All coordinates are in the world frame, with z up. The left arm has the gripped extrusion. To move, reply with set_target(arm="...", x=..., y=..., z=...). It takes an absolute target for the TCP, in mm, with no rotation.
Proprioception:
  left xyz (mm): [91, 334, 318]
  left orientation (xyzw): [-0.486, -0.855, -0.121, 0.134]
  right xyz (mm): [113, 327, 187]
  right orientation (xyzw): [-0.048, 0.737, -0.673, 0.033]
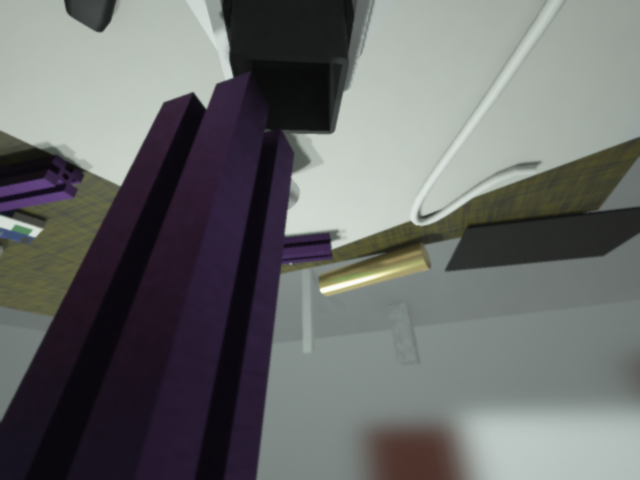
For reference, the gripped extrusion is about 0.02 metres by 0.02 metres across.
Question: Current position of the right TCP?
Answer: [113, 327, 187]

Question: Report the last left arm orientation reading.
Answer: [-0.486, -0.855, -0.121, 0.134]
